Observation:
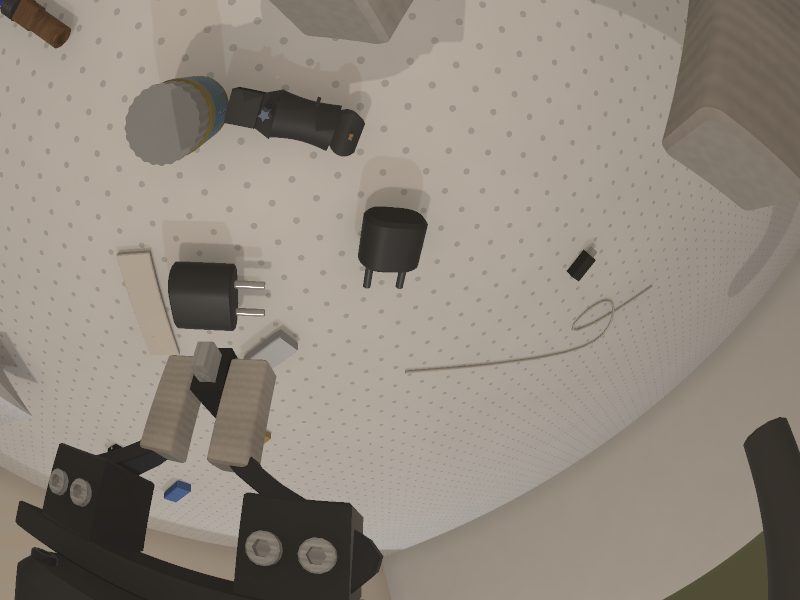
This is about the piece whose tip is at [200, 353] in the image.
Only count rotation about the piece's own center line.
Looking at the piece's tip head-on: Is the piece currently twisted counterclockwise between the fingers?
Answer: yes
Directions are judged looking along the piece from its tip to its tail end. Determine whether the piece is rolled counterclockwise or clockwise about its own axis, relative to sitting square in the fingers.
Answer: counterclockwise
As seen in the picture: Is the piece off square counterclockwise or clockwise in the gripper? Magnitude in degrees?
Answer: counterclockwise, 5°
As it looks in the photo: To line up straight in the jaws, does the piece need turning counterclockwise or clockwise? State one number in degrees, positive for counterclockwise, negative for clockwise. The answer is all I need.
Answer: -5
